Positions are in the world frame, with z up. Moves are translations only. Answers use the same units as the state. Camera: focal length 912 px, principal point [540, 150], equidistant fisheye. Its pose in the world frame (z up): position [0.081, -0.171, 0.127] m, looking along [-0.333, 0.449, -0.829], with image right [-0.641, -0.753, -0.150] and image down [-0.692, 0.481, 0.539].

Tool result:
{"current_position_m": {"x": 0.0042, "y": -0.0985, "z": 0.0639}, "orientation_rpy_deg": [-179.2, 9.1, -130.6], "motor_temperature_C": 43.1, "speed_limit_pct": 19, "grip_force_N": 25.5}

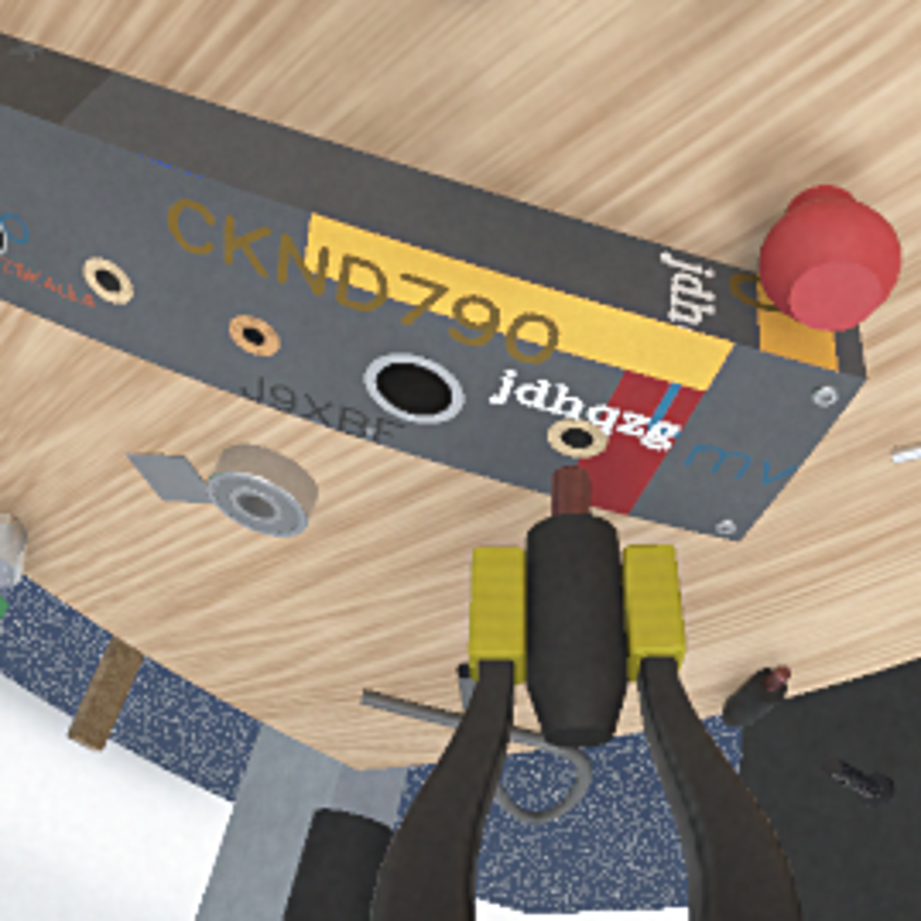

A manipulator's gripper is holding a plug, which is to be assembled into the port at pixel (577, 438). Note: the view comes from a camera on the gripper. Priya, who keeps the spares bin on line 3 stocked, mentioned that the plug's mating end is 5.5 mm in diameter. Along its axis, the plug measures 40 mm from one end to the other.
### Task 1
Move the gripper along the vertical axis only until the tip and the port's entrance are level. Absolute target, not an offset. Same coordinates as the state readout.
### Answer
{"x": 0.0042, "y": -0.0985, "z": 0.0347}
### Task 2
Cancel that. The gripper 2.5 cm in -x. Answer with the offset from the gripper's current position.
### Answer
{"x": -0.0250, "y": 0.0000, "z": 0.0000}
